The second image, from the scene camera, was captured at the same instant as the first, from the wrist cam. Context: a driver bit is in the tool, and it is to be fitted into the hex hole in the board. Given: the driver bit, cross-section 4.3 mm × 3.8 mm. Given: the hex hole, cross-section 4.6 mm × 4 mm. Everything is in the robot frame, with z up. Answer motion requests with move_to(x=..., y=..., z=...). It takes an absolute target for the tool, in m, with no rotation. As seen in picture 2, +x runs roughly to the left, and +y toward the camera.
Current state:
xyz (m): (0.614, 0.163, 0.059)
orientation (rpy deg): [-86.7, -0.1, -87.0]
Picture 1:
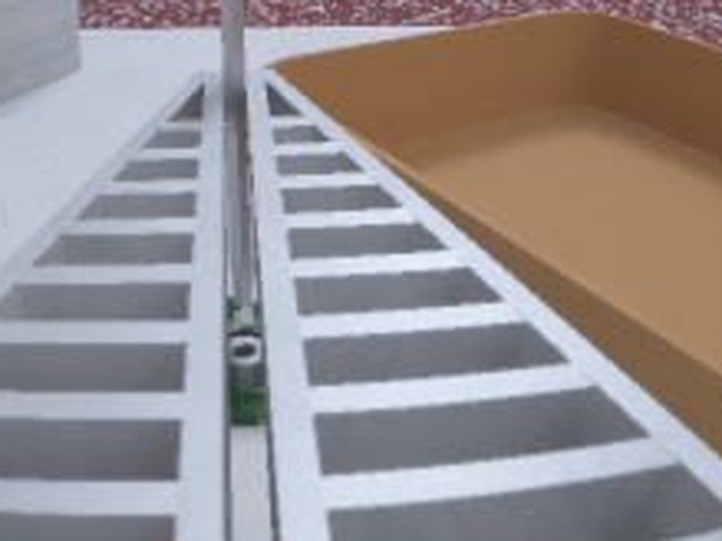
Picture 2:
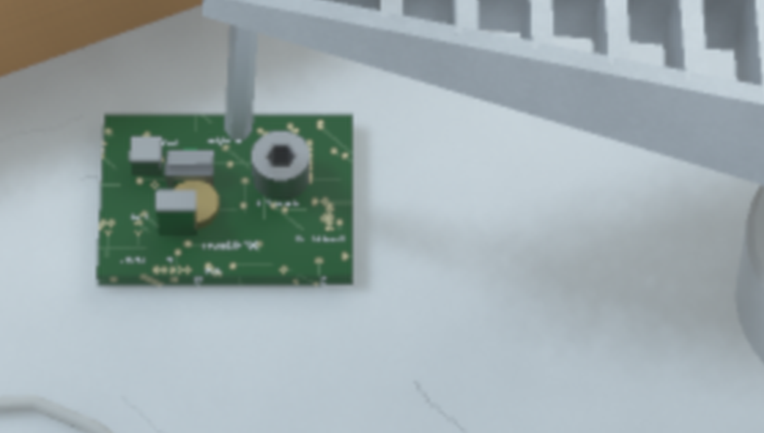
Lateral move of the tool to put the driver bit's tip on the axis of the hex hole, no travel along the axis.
move_to(x=0.608, y=0.163, z=0.059)
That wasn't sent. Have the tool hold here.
move_to(x=0.614, y=0.163, z=0.059)
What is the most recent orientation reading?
[-86.7, -0.1, -87.0]
